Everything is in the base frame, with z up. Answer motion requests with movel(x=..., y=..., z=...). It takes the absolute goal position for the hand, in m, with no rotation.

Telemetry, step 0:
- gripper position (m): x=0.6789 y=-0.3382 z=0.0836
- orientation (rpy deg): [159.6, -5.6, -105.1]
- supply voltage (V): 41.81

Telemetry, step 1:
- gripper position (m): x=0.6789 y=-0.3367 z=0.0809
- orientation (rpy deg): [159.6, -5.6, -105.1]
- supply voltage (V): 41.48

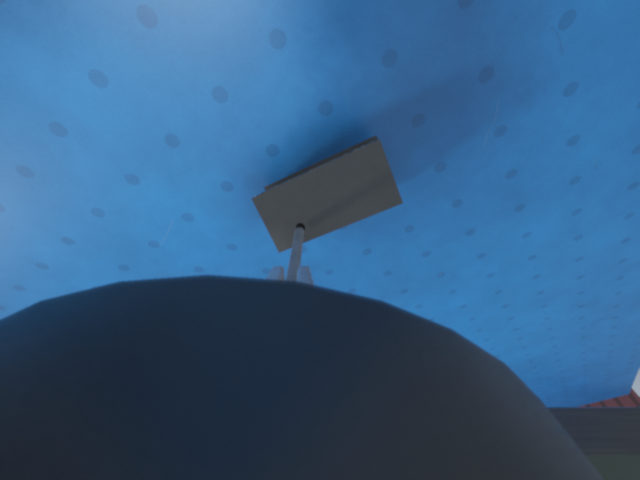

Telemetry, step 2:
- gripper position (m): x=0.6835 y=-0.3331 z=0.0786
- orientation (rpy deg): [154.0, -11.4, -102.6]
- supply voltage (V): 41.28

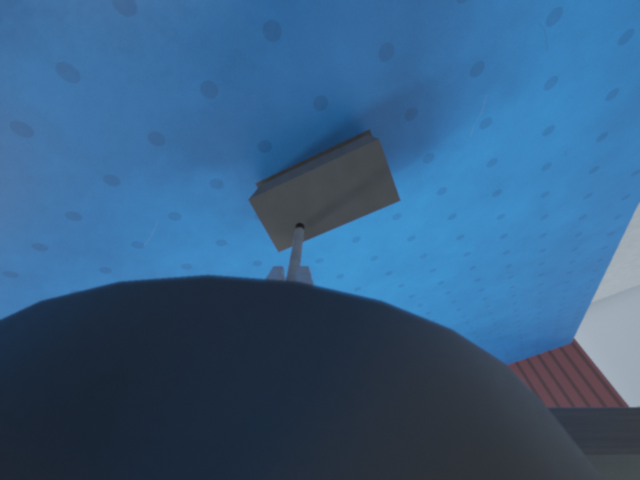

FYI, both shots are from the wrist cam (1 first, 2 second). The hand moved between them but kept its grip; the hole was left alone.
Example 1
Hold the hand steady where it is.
movel(x=0.6835, y=-0.3331, z=0.0786)
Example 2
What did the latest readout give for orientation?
[154.0, -11.4, -102.6]
